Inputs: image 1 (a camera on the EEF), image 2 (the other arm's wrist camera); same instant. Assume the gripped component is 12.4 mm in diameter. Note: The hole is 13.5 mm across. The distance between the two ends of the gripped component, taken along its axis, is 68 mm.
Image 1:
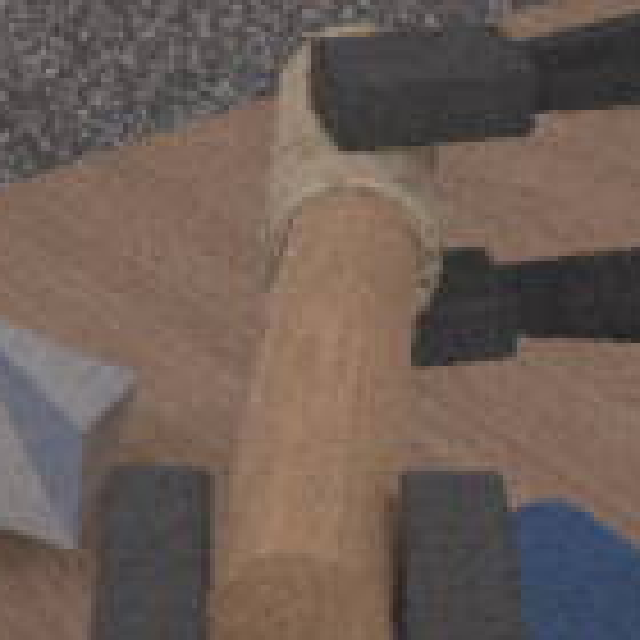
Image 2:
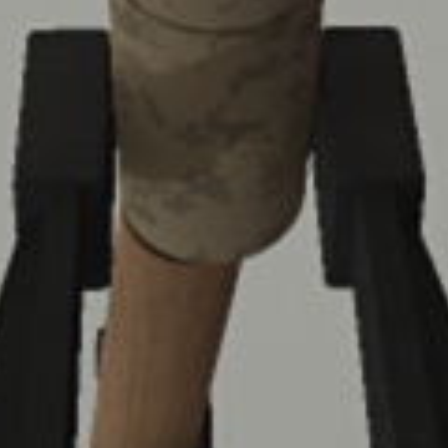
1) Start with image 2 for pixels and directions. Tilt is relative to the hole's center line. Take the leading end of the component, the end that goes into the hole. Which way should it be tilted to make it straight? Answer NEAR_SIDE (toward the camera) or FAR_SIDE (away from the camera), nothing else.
FAR_SIDE
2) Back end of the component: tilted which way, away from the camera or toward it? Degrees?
Away from the camera, 2.4°
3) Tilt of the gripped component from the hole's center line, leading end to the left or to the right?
right
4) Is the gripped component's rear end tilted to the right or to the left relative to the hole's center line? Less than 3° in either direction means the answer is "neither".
left
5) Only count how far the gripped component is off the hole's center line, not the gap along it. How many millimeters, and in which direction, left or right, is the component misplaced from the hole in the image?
2.3 mm, left
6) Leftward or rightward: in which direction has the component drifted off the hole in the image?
Leftward
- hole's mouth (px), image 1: (350, 263)
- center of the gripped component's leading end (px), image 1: (350, 259)
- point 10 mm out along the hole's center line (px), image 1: (349, 313)
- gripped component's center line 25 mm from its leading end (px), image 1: (334, 369)
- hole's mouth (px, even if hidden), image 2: (212, 184)
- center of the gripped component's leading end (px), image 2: (187, 205)
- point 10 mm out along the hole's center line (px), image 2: (210, 240)
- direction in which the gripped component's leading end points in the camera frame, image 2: [0.07, -0.59, -0.81]
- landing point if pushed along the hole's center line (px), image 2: (187, 184)
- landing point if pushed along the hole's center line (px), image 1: (351, 242)
